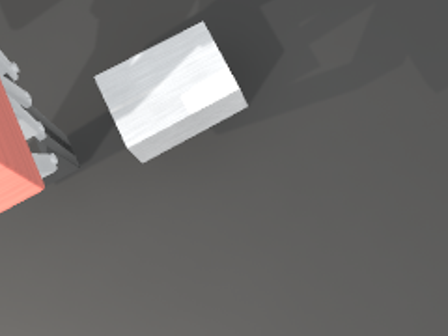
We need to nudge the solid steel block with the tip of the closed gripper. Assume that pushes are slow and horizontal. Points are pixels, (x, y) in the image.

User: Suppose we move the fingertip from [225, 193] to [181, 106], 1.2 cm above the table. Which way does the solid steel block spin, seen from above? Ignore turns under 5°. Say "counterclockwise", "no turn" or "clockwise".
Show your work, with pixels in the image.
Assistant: In the image, it goes mostly up.
The center of mass is at [173, 92].
The push's line passes through the center of mass.
Pushing up, through the center of mass, slides it with almost no turn.
Answer: no turn
